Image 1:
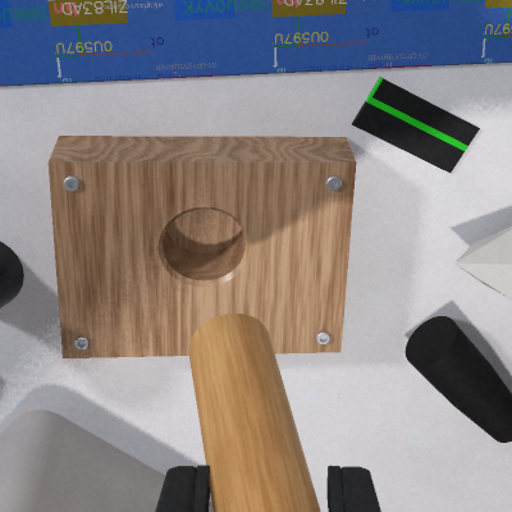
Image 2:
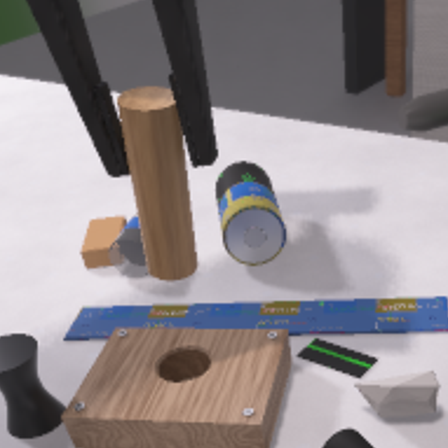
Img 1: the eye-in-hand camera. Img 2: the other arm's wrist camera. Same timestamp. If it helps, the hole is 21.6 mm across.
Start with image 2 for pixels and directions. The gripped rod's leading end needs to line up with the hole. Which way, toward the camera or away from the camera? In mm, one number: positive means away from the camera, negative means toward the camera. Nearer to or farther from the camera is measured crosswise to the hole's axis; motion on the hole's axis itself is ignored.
2

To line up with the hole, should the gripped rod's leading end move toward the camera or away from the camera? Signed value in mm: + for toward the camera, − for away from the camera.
-2

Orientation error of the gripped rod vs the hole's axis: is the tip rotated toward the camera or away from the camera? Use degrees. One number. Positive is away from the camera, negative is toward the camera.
6

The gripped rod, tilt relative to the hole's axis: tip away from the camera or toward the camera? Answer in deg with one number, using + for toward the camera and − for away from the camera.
-6
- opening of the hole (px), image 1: (204, 247)
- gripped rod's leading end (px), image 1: (229, 346)
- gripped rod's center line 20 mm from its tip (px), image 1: (244, 413)
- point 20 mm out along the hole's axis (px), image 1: (204, 289)
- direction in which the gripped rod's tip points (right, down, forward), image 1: [-0.20, -0.44, 0.88]
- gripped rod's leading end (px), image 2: (172, 266)
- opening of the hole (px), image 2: (183, 363)
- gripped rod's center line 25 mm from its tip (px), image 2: (163, 200)
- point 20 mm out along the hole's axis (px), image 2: (172, 321)
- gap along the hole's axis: 43 mm
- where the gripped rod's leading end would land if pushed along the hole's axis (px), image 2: (197, 363)
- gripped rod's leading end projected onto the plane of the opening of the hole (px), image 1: (225, 246)
